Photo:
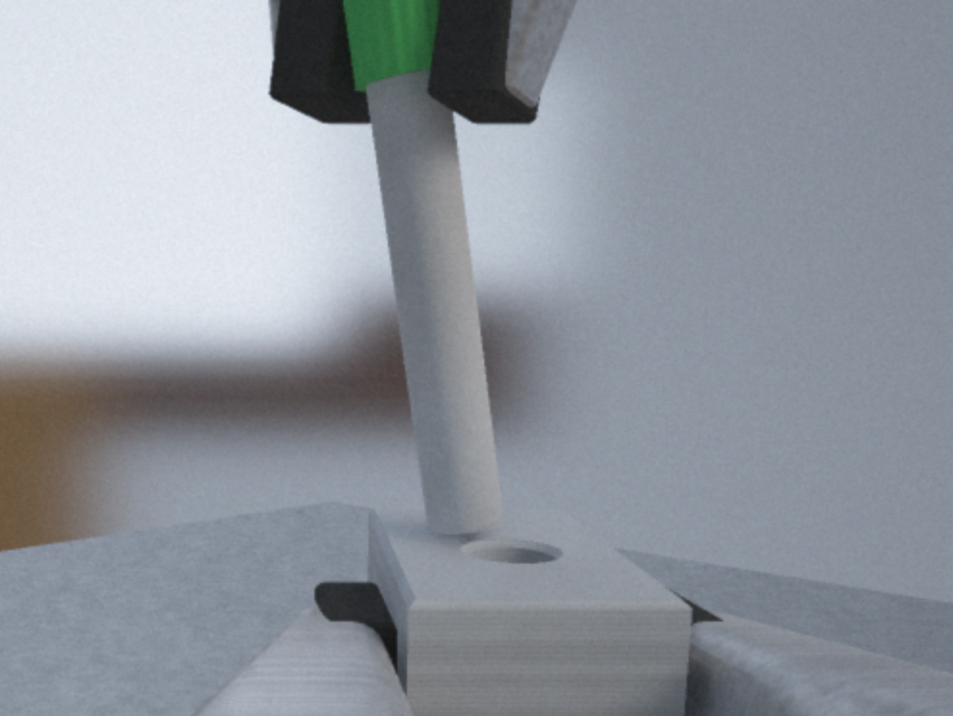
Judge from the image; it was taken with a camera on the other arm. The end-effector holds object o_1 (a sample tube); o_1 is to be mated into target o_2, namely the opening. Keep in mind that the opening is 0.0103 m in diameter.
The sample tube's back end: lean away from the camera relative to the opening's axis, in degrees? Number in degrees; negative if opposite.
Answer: -4
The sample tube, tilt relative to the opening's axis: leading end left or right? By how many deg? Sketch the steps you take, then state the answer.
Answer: Leading end at [465, 523]
50 mm back along its center line: [410, 104]
If it were straight, that would be at [479, 101]
The difference has a component of 67.3 px left
At about 8.81 px/mm, that's 67.3 / 8.81 = 7.6 mm
Its back end leans asin(7.6 / 50) = 9° that way, so its leading end points right
Answer: Right, 9°
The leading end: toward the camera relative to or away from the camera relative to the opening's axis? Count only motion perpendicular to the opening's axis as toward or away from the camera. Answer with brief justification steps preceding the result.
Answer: Leading end at [465, 523], opening at [511, 550]
Gap along the axis ≈ 1.7 mm
Pushed straight in, it lands at [464, 536]
Its miss has a component of 11.7 px away from the camera
Scale that way ≈ 1.9 px/mm
Offset = 11.7 / 1.9 = 6.2 mm
Answer: Away
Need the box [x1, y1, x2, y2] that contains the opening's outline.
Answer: [467, 540, 556, 561]
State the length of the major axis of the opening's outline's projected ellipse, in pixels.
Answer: 89 px
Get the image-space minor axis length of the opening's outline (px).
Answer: 20 px
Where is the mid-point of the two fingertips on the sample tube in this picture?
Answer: [398, 110]
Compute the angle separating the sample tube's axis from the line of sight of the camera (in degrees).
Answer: 74°
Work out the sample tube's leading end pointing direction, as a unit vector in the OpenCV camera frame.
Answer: [0.16, 0.96, 0.21]
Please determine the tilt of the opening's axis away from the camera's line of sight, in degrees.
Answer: 76°
